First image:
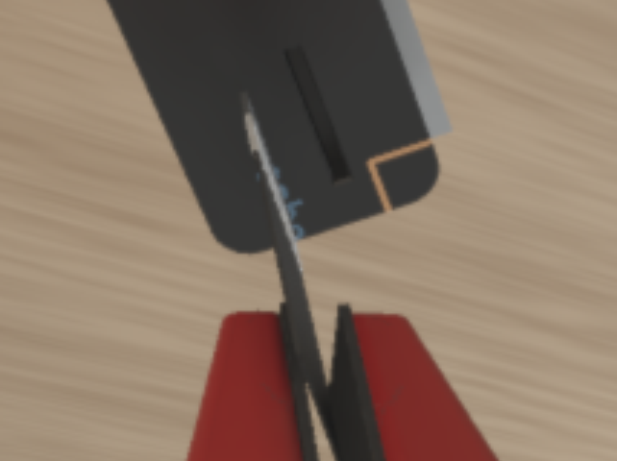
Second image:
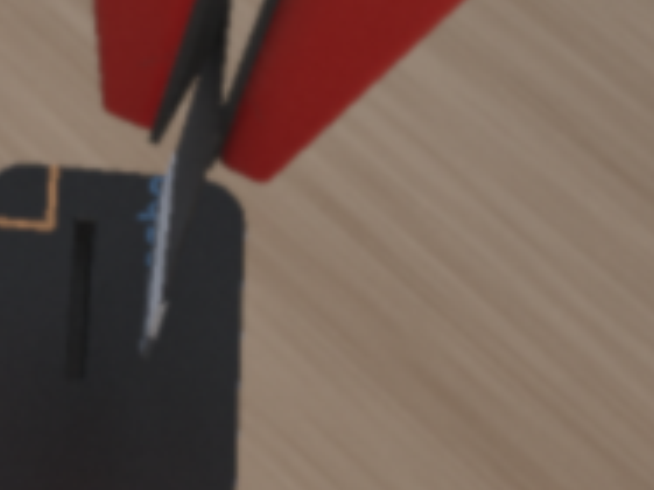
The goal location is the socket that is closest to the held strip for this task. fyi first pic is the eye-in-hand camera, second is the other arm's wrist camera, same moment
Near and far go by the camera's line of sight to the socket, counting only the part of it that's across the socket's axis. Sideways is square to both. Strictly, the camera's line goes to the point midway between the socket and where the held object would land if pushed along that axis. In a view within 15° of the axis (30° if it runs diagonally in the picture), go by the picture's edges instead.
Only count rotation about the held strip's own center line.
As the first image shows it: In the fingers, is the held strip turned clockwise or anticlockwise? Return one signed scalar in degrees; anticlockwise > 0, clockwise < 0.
+20
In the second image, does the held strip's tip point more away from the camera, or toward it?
away
